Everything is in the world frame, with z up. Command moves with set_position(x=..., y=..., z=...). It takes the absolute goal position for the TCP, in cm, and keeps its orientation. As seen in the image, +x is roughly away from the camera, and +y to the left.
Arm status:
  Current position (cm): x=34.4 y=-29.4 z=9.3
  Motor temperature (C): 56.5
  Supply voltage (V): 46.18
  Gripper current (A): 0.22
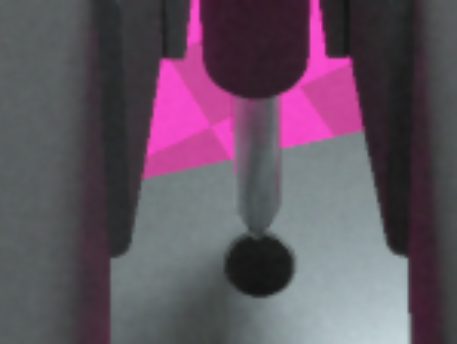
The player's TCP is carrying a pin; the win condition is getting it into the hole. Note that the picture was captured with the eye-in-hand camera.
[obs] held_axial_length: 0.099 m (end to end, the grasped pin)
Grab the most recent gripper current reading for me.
0.22 A
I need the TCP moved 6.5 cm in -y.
set_position(x=34.4, y=-35.9, z=9.3)
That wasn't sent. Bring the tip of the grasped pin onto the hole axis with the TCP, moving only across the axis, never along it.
set_position(x=34.1, y=-29.4, z=9.3)
